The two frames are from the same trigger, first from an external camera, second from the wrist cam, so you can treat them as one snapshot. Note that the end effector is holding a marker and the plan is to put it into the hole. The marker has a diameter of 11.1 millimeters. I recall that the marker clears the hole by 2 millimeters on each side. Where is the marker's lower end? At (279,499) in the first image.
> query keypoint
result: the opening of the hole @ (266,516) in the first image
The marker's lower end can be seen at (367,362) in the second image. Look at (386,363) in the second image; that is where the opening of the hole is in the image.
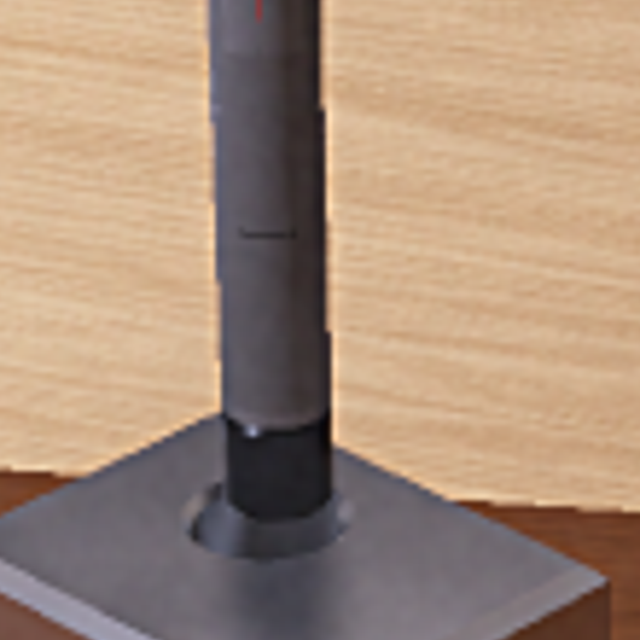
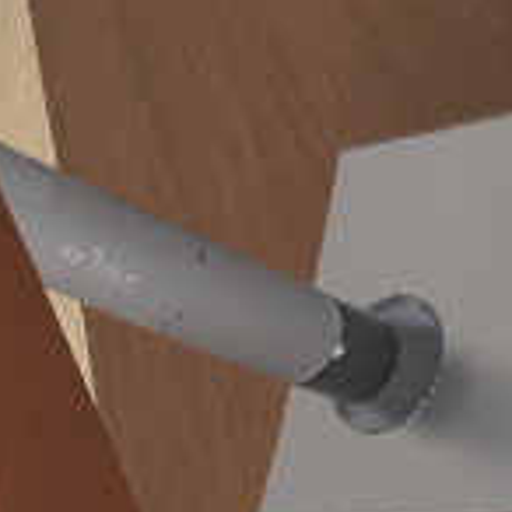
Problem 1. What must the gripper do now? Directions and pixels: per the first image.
It's lined up and straight, so push it straight in.
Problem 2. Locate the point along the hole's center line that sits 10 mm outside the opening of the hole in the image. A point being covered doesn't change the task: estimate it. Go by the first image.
(263,431)
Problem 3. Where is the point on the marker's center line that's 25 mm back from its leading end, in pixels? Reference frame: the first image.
(272,283)
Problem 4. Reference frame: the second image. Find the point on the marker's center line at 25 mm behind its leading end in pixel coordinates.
(220,302)
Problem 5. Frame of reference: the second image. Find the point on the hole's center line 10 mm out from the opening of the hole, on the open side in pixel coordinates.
(332,341)
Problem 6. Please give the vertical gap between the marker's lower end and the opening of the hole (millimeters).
1.1
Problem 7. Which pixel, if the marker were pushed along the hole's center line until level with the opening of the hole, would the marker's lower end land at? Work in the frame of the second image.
(373,365)
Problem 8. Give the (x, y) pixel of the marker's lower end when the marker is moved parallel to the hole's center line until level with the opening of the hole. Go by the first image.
(280,509)
